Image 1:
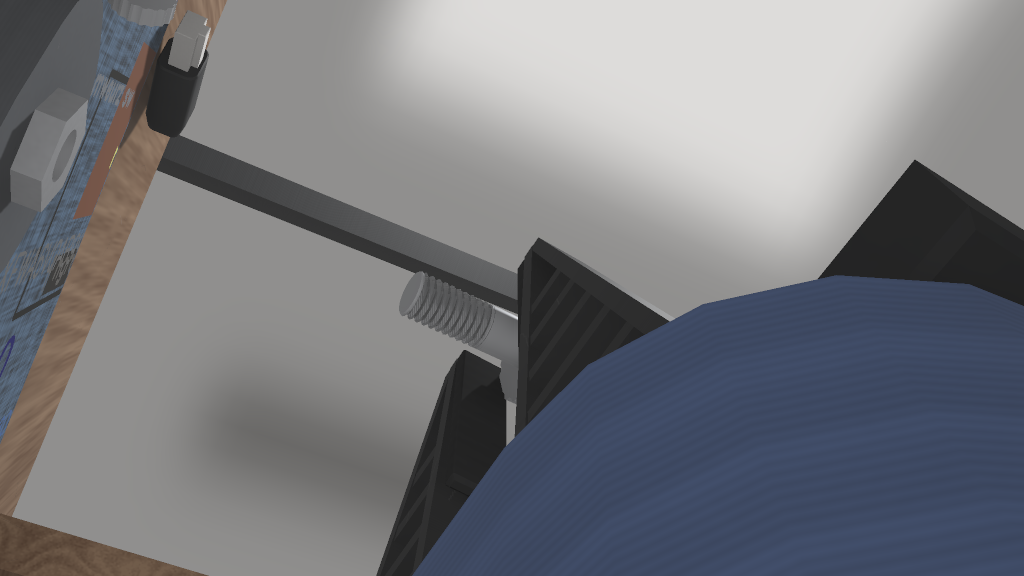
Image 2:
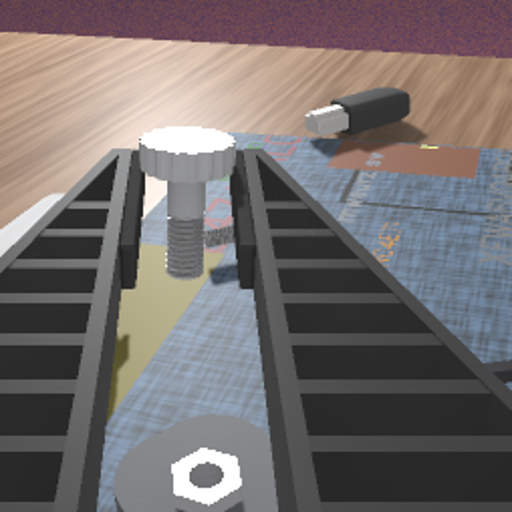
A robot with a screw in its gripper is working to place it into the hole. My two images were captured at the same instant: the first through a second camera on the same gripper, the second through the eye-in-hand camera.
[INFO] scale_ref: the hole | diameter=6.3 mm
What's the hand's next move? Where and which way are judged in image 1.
Tilt the screw's rear end 3° toward the top of the picture and 8° toward the viewer, pivoting on its tip. Then guide it straight in.
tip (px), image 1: (410, 292)
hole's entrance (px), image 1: (64, 155)
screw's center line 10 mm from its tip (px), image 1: (480, 325)
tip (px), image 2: (184, 272)
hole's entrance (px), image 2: (206, 475)
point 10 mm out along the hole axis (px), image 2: (201, 429)
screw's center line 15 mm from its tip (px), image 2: (186, 182)
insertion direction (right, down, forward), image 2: [0.09, 0.93, 0.37]
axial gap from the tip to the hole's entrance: 41.1 mm
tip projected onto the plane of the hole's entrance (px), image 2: (206, 475)
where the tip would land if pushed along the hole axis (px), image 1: (64, 156)
